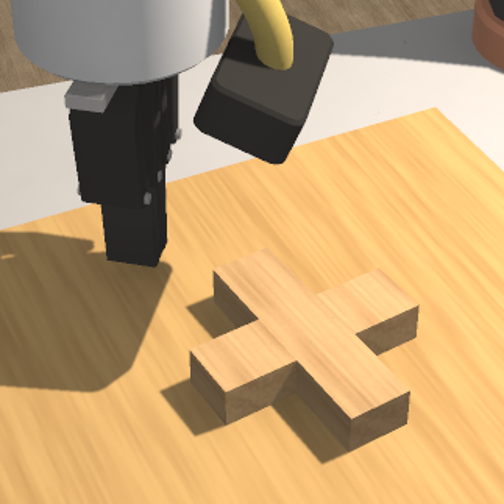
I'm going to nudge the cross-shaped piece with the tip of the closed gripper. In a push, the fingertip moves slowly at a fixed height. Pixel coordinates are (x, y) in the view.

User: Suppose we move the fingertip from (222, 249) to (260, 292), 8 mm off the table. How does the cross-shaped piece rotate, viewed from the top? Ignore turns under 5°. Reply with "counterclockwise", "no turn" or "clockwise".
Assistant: no turn
